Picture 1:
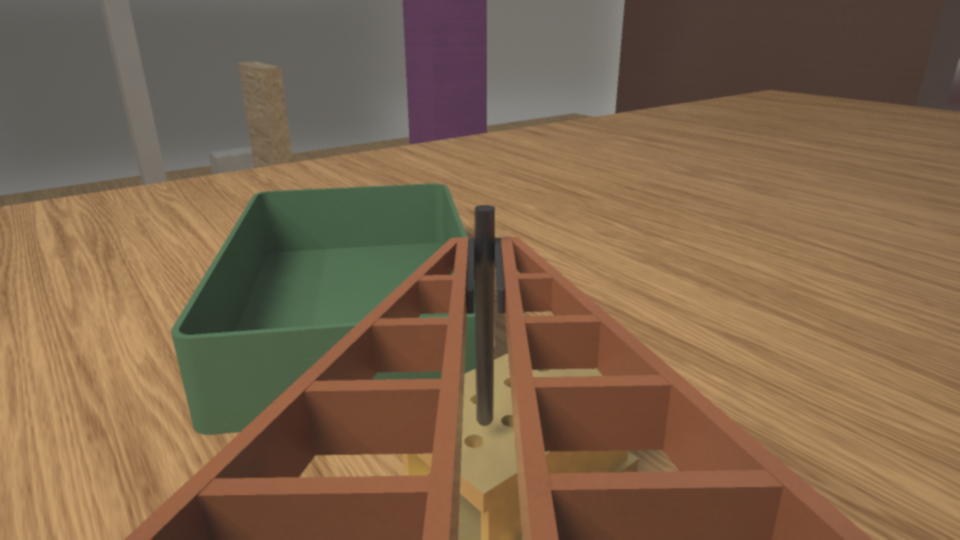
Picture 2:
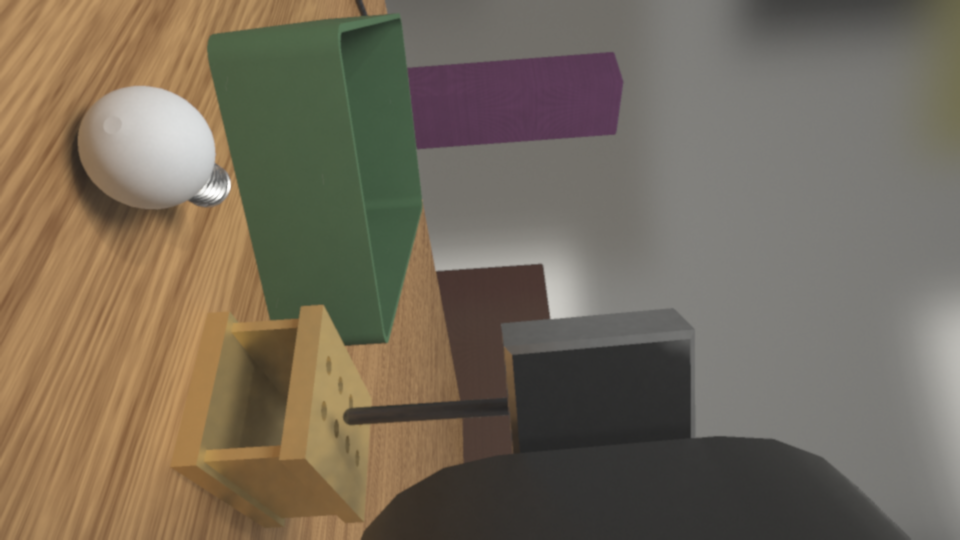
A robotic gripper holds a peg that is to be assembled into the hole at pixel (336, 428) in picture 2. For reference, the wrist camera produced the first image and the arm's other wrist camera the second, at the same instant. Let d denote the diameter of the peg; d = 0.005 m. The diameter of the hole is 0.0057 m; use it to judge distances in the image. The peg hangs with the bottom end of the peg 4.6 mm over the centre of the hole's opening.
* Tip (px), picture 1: (484,424)
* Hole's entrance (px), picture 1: (510,420)
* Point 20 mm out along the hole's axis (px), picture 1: (511,362)
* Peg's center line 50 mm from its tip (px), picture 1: (484,260)
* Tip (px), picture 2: (343,417)
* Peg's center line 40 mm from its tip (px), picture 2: (483,408)
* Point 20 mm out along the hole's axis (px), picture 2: (403,424)
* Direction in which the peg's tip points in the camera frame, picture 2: [-1.00, 0.07, 0.02]
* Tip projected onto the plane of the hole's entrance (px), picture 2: (326,418)
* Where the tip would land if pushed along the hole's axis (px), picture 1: (484,437)

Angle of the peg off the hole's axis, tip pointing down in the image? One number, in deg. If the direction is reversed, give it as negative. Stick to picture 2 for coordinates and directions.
0

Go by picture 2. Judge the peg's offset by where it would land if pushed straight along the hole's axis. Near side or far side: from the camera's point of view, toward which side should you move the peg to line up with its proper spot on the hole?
Far side

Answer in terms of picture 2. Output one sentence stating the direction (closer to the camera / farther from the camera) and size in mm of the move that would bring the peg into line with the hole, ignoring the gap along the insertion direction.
Move it 10.2 mm farther from the camera.

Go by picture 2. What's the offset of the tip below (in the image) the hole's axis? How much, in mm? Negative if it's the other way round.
-3.2

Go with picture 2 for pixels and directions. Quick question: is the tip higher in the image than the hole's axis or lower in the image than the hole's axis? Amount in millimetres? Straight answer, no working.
Higher, 3.2 mm
